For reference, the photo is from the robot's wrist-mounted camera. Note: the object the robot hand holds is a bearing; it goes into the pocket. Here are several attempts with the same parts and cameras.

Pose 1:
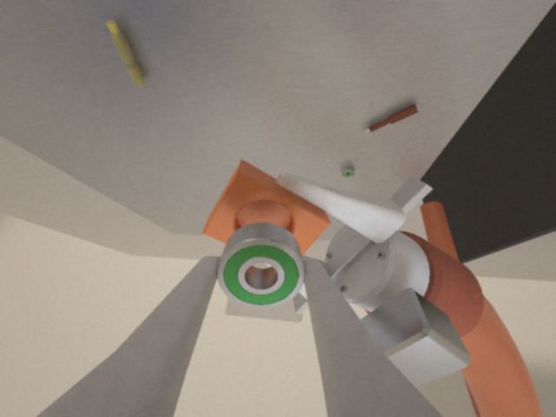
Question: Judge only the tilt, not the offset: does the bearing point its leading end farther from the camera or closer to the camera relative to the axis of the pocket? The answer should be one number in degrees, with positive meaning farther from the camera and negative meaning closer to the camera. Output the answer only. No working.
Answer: 7

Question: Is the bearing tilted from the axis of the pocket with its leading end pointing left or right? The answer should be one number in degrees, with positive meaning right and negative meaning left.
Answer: 2

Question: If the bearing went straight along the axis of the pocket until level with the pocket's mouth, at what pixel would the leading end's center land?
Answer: (262, 218)

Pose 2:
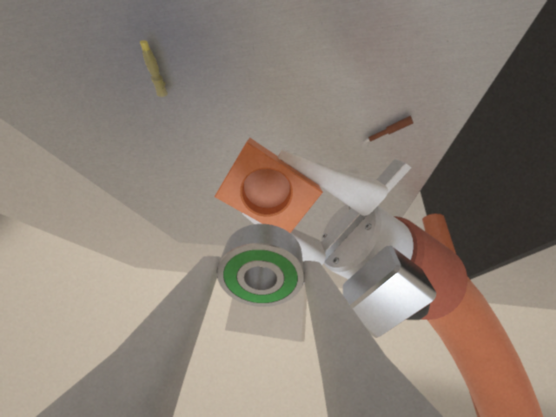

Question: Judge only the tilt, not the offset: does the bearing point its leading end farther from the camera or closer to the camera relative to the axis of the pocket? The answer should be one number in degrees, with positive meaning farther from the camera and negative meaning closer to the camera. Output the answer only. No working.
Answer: -4

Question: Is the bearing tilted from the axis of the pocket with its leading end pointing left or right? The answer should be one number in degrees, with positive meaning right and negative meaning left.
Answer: 2

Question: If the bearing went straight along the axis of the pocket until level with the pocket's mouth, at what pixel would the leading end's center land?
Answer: (266, 200)

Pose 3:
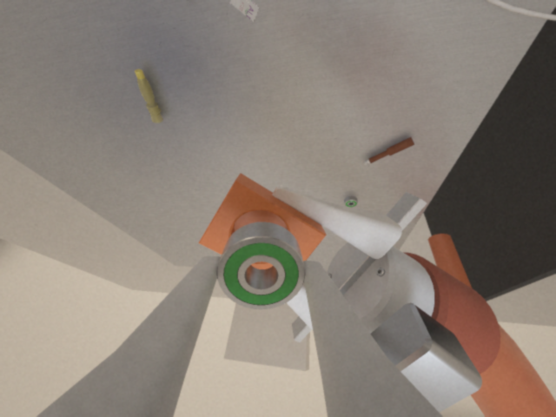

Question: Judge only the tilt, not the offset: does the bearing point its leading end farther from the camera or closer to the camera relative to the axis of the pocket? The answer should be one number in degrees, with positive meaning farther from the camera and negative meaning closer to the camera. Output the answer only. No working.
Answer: 0

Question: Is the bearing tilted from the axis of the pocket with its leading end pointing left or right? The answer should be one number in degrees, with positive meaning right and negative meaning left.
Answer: 0

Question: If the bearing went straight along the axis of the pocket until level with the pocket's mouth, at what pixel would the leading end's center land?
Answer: (264, 226)

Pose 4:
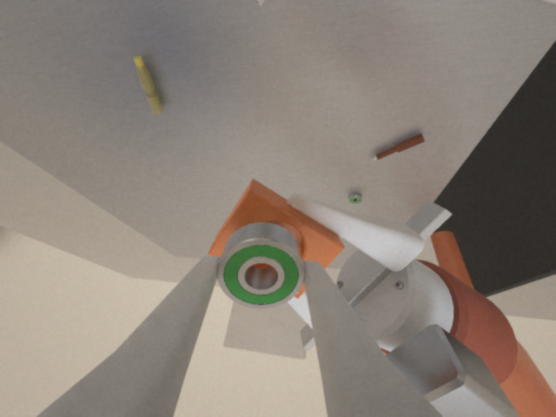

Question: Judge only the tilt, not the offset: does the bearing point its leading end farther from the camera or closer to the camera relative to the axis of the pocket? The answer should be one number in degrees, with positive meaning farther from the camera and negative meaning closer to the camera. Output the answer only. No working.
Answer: 0

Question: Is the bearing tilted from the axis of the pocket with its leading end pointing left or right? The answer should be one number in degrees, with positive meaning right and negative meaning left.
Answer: 0

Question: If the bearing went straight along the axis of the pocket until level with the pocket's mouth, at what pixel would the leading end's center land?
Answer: (264, 233)

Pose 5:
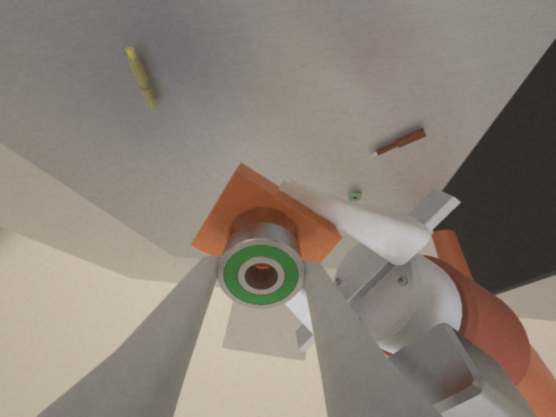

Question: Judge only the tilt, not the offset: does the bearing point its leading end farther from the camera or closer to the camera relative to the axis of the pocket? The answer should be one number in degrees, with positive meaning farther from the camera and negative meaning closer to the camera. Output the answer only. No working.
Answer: 0

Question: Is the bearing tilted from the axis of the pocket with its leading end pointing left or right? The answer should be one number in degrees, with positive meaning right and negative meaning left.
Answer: 0

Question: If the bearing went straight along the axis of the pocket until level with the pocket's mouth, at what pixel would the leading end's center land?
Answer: (263, 240)
